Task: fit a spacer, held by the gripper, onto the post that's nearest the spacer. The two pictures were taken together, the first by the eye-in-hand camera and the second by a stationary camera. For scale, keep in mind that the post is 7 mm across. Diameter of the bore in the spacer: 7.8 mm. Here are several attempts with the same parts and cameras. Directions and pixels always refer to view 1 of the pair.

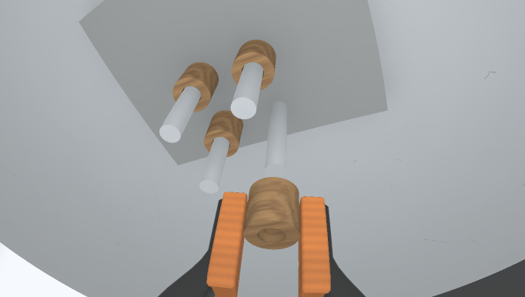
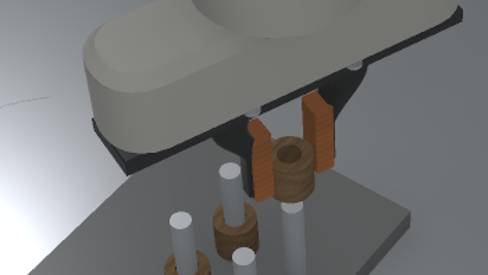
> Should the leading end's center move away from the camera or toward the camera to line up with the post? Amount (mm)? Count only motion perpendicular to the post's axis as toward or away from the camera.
0 mm

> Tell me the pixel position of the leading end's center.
(274, 193)

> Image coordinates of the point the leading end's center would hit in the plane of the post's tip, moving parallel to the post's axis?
(275, 171)

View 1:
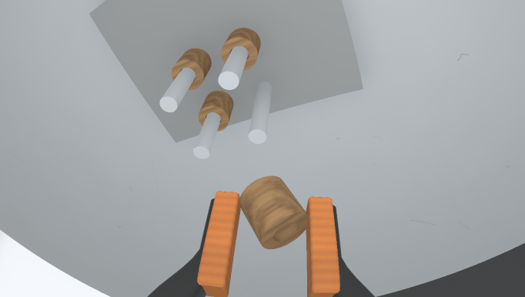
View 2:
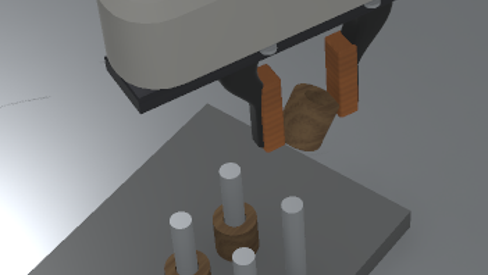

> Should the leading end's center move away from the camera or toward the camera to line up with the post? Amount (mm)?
1 mm away

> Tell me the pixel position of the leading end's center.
(261, 194)

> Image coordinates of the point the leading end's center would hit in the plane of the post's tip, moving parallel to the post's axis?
(267, 135)

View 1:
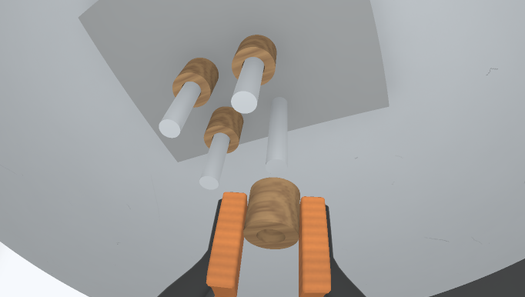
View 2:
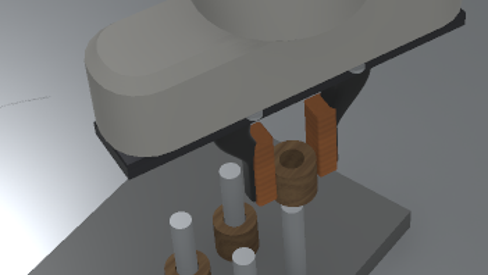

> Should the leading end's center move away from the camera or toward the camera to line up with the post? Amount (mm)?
2 mm toward

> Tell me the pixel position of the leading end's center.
(275, 193)

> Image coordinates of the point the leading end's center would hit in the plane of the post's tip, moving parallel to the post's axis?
(276, 170)
